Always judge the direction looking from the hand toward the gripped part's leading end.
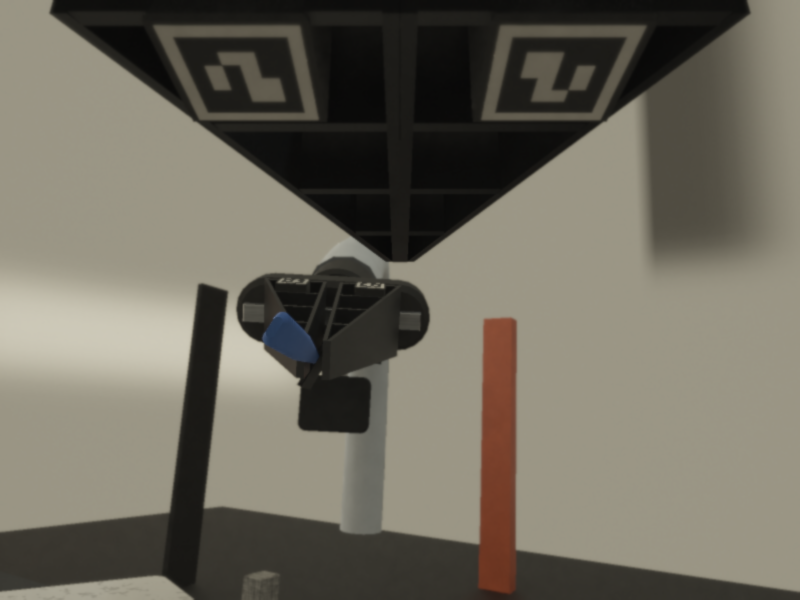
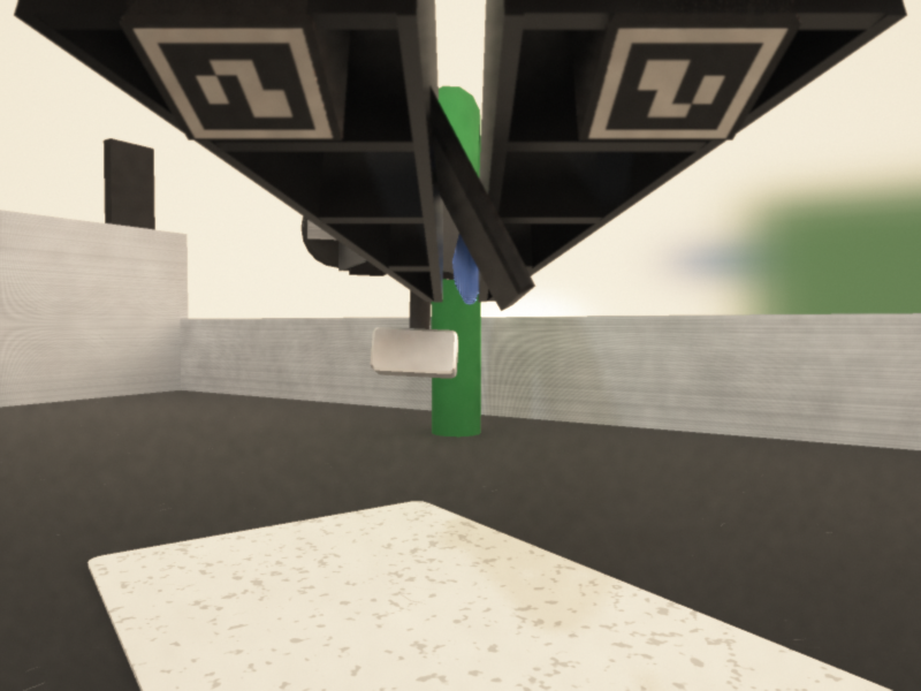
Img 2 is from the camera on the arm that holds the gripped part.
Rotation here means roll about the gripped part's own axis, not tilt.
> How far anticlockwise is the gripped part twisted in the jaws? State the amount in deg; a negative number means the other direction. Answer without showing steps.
+28
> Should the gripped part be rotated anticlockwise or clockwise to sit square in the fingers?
clockwise
